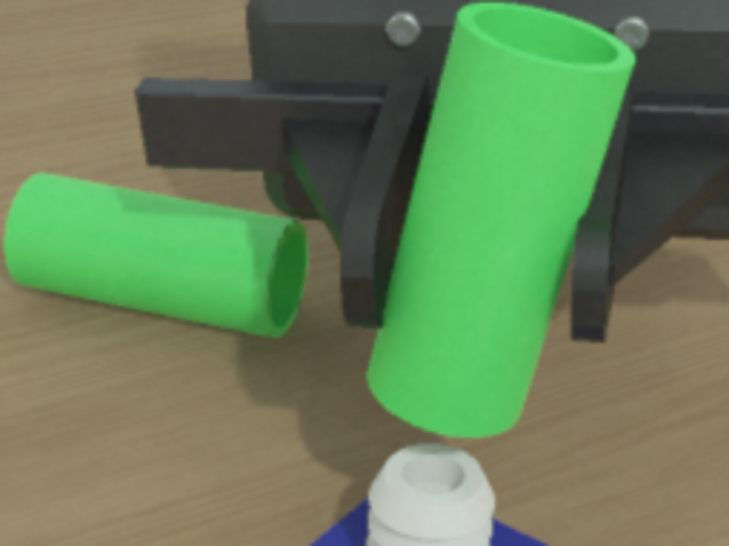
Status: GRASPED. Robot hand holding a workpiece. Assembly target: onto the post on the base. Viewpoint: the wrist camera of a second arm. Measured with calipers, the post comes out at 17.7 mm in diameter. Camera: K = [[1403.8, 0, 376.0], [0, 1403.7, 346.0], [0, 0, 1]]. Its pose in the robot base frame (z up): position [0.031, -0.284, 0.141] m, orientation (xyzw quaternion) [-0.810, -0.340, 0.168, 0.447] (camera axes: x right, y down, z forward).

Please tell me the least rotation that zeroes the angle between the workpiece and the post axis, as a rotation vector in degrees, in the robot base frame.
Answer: [9, -6, 0]
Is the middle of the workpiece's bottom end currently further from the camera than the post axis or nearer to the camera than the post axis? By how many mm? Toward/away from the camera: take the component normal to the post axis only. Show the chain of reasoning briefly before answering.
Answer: Lower end at [444, 392], post at [433, 474]
Gap along the axis ≈ 9.6 mm
Pushed straight on, it lands at [440, 447]
Its miss has a component of 26.9 px further from the camera
Scale that way ≈ 4.33 px/mm
Offset = 26.9 / 4.33 = 6.2 mm
=> 6.2 mm further
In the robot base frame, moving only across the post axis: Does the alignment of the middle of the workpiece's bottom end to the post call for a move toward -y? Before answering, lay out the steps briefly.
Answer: Move to the right ≈ -0.7 mm, along [0.76, 0.64, 0.00]
Move further from the camera ≈ -6.2 mm, along [-0.64, 0.76, 0.00]
y: -0.7 × 0.64 + -6.2 × 0.76 = -5.2 mm
=> Yes
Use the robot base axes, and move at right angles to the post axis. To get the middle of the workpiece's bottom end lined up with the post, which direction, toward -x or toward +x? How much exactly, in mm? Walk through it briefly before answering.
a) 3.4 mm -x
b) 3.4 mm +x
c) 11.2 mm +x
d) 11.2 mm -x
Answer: Move to the right ≈ -0.7 mm, along [0.76, 0.64, 0.00]
Move further from the camera ≈ -6.2 mm, along [-0.64, 0.76, 0.00]
x: -0.7 × 0.76 + -6.2 × -0.64 = 3.4 mm
=> b
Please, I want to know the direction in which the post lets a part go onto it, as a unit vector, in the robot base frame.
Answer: [0.00, 0.00, -1.00]
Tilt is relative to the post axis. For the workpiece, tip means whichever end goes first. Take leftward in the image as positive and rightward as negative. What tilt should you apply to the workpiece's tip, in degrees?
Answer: -10°
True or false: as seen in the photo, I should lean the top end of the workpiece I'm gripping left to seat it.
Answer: True
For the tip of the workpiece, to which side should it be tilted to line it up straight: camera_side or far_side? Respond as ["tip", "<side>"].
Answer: ["tip", "far_side"]
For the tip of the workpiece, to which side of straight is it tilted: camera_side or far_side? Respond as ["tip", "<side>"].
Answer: ["tip", "camera_side"]
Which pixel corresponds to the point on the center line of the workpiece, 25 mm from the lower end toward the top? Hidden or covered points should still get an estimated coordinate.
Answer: [489, 233]
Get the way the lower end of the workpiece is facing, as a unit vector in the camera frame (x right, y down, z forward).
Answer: [-0.21, 0.84, 0.49]
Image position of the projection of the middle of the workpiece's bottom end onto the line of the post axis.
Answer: [437, 418]
